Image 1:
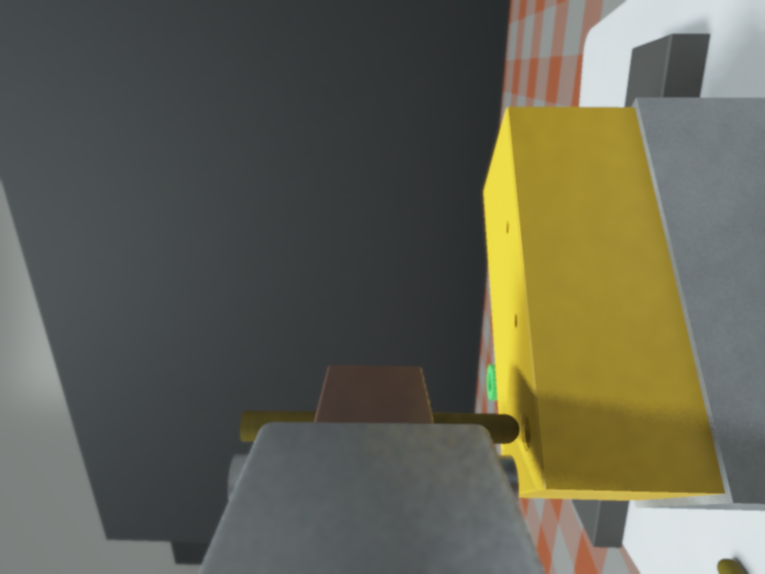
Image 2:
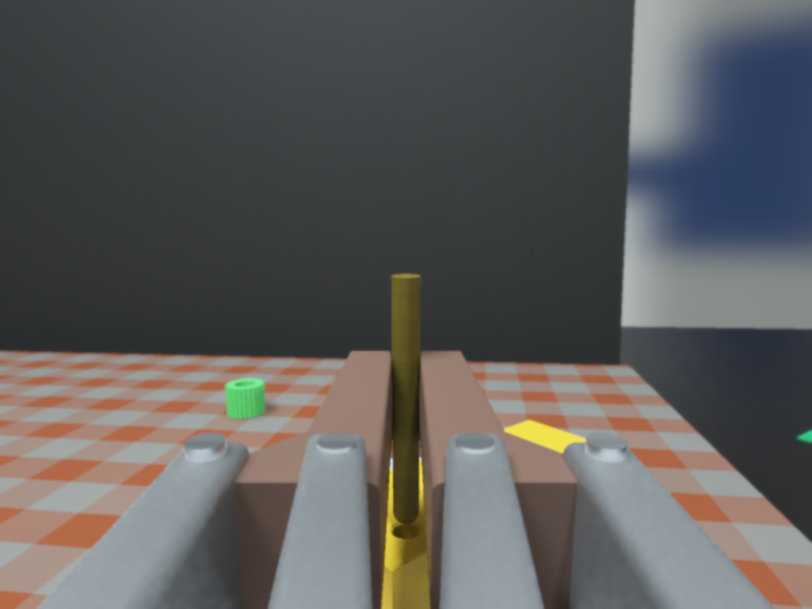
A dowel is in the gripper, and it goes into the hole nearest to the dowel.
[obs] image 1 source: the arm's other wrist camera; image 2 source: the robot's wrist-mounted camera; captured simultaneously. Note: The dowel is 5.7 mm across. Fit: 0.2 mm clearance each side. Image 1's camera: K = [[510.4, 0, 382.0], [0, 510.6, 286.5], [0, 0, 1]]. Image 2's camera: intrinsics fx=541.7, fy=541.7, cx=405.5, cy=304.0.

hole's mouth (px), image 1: (525, 432)
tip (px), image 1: (518, 428)
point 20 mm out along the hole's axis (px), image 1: (421, 430)
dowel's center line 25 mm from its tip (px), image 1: (390, 427)
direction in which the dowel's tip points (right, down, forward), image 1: [1.00, 0.02, 0.01]
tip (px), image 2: (406, 522)
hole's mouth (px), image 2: (405, 529)
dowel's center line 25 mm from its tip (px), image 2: (406, 412)
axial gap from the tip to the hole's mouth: 1 mm
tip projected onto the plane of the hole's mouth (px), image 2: (406, 526)
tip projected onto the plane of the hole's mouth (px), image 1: (524, 429)
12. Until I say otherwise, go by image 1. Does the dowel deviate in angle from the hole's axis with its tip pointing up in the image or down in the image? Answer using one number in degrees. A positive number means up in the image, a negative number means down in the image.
1
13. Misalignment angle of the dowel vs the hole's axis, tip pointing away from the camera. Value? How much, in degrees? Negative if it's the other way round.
3
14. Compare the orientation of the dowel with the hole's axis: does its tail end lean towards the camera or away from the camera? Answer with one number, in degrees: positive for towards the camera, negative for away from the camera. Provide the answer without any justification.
3
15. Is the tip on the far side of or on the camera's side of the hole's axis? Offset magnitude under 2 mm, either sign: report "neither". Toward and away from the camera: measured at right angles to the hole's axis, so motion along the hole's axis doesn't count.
neither
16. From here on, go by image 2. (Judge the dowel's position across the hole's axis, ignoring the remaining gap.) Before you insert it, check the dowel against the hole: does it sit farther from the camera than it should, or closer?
Farther
